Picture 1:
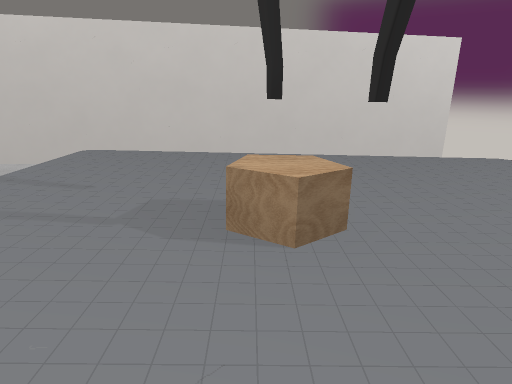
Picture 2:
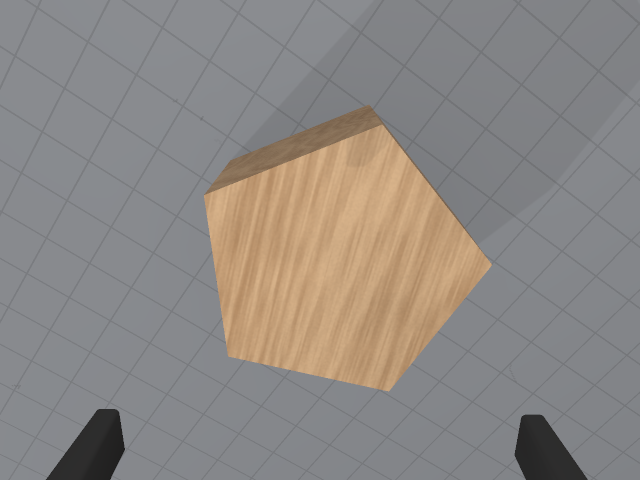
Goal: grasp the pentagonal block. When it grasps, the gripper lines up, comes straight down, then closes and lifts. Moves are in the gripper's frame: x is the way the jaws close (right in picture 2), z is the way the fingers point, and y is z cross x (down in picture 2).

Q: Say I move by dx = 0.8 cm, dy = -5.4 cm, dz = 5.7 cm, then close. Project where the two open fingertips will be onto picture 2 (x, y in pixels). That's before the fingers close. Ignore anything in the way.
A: (204, 117) and (504, 121)

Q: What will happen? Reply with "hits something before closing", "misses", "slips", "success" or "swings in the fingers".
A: slips

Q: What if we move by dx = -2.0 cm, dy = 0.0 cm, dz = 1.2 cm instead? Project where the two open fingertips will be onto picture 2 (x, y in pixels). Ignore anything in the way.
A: (53, 390) and (409, 395)

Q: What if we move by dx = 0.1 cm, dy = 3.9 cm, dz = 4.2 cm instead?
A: (192, 437) and (455, 441)

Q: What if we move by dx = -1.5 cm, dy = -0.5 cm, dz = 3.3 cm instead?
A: (108, 325) and (418, 329)

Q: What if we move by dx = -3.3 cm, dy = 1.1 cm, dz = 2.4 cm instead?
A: (31, 399) and (347, 403)
